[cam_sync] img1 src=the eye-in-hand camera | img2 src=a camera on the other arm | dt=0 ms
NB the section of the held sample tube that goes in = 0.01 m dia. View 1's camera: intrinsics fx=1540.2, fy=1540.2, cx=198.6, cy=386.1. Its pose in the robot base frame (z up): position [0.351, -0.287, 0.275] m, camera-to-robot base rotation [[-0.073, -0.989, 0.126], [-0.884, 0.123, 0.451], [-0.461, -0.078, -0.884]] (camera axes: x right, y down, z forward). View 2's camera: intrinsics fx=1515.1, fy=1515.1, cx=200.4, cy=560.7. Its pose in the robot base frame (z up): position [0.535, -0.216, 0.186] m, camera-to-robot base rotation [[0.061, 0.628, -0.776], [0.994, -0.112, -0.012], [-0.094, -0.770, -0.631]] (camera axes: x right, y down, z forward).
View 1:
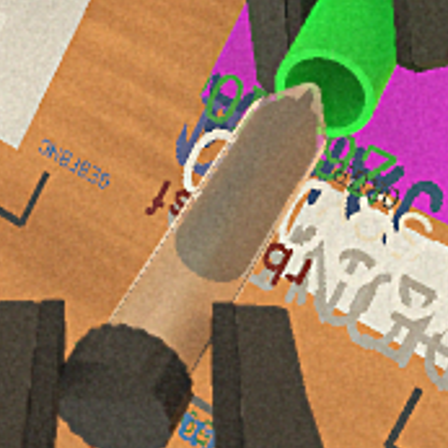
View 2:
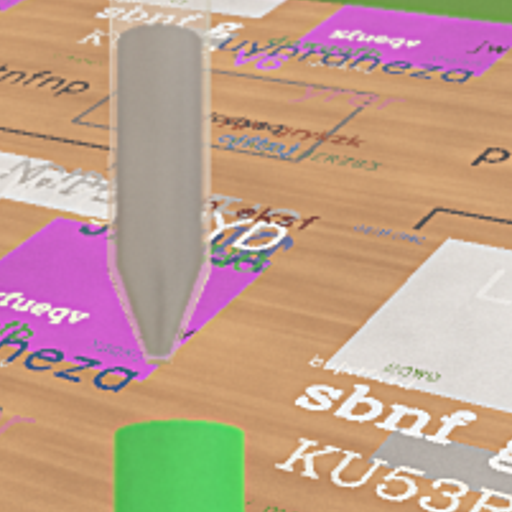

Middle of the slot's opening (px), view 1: (324,93)
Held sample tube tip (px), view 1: (310,91)
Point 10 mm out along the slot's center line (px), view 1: (299,140)
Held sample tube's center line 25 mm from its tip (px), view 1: (235,211)
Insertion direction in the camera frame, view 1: [0.35, -0.69, 0.64]
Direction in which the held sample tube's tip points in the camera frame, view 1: [0.37, -0.65, 0.66]
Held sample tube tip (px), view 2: (158,362)
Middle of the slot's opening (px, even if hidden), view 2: (179,435)
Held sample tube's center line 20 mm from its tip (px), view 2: (159,162)
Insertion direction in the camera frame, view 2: [0.00, 0.99, -0.14]
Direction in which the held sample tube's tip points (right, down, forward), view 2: [0.00, 1.00, -0.09]
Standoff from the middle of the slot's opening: 6.3 mm
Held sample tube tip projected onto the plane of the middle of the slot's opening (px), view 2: (158,425)
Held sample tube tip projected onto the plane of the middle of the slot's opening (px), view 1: (326,62)
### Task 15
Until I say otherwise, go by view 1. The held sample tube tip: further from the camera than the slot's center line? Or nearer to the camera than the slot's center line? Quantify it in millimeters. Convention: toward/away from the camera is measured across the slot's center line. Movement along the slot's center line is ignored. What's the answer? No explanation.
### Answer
4.3 mm nearer
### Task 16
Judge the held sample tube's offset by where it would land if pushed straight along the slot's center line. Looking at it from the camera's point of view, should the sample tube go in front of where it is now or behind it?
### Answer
behind
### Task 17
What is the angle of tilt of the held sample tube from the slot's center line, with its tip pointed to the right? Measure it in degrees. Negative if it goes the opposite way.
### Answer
2
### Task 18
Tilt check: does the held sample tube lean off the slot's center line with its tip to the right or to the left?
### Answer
Right
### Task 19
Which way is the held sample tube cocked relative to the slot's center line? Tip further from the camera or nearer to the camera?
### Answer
Further
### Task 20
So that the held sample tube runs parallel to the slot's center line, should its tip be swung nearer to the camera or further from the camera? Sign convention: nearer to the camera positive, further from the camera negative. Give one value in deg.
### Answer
2
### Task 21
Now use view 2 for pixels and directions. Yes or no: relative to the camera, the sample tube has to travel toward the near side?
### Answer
No
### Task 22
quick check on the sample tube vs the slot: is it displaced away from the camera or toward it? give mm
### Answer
toward the camera, 4.1 mm
